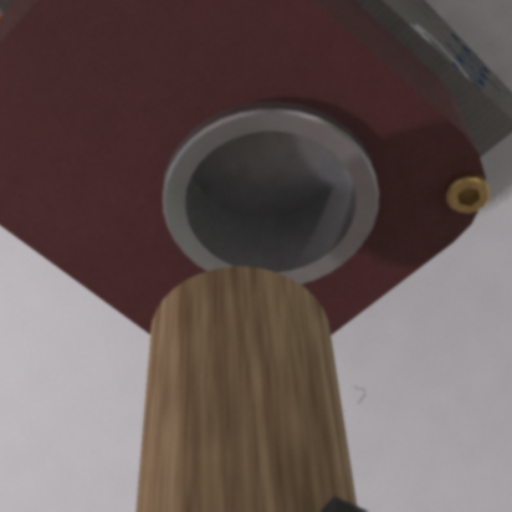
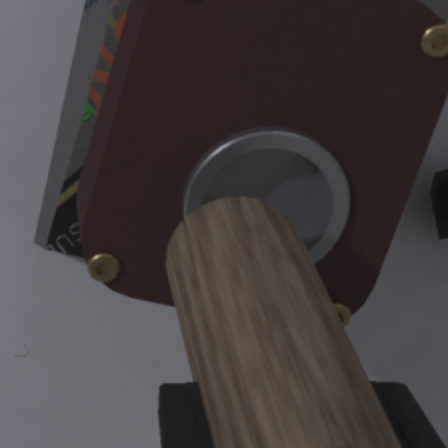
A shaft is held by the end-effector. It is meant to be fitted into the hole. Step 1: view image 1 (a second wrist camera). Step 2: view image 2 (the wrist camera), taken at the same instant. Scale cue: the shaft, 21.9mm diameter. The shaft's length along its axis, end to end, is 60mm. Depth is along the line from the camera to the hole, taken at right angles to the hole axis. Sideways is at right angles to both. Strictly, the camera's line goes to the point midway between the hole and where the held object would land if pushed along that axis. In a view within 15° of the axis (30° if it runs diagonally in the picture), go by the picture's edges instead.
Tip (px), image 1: (240, 338)
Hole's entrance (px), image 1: (270, 204)
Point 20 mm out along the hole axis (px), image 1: (279, 304)
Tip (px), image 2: (234, 258)
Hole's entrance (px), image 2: (267, 208)
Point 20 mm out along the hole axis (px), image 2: (293, 267)
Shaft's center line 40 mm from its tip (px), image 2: (290, 416)
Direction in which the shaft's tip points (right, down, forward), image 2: [-0.01, -0.31, 0.95]
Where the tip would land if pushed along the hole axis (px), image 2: (216, 208)
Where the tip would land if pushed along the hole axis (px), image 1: (236, 250)
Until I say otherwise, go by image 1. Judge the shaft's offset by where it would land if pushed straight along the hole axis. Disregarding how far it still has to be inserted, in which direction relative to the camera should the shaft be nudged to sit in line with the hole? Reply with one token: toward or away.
toward
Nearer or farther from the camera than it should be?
farther
